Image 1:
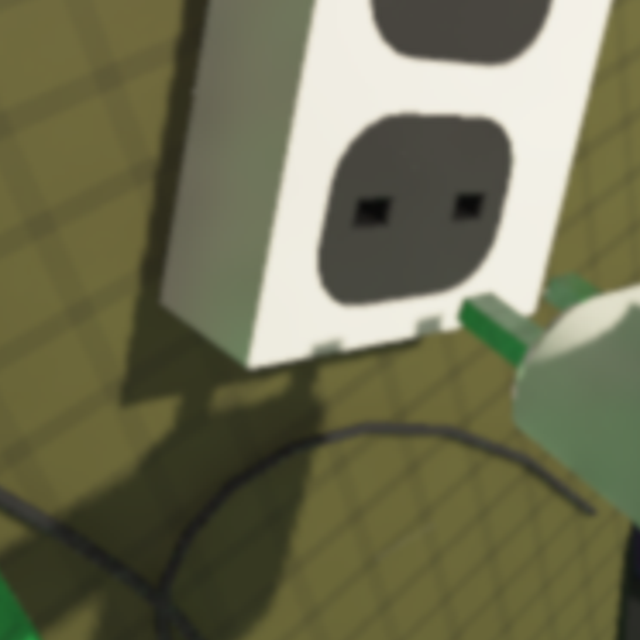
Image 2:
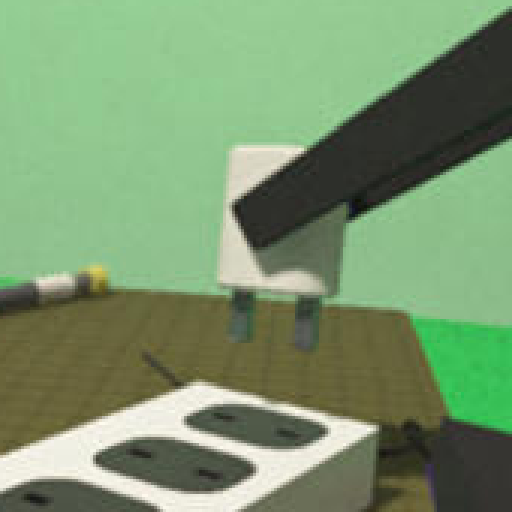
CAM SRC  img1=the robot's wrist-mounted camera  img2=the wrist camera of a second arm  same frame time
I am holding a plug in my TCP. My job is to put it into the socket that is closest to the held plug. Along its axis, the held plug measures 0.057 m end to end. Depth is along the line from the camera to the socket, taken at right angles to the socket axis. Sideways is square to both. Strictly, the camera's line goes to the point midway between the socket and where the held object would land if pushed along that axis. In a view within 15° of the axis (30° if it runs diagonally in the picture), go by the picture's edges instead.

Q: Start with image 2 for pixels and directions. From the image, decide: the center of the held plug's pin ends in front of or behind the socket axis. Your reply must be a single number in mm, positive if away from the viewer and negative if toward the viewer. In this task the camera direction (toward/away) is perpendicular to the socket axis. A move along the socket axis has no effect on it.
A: 4.9
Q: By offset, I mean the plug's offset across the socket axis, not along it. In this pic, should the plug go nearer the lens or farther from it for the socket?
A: Nearer
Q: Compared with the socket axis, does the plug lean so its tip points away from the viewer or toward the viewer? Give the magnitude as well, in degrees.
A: Toward, 11.0°
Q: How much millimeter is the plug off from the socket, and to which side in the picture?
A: 2.8 mm to the right
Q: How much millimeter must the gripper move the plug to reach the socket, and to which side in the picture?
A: 2.8 mm to the left
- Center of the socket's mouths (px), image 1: (423, 209)
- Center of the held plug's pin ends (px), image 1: (516, 292)
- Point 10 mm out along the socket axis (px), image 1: (464, 230)
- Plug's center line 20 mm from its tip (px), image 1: (614, 364)
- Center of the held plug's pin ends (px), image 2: (271, 345)
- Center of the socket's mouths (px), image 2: (256, 424)
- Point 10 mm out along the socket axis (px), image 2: (258, 392)
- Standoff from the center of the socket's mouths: 23.3 mm
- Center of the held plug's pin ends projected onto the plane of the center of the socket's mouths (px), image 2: (266, 420)
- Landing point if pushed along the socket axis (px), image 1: (416, 240)
